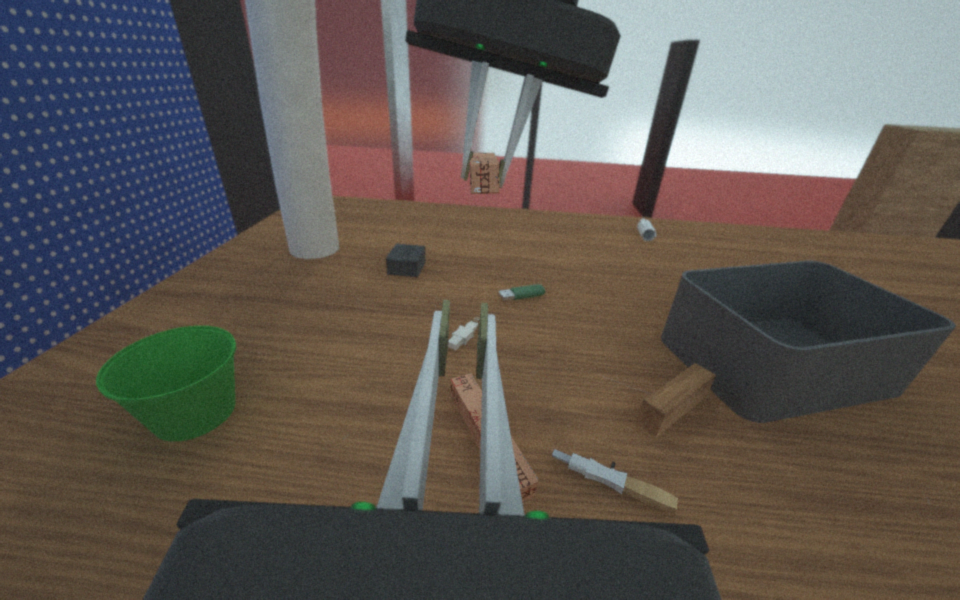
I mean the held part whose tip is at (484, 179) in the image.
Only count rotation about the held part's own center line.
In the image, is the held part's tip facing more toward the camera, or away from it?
Toward

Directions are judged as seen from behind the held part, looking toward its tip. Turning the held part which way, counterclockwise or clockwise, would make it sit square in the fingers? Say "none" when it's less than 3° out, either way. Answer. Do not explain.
Counterclockwise
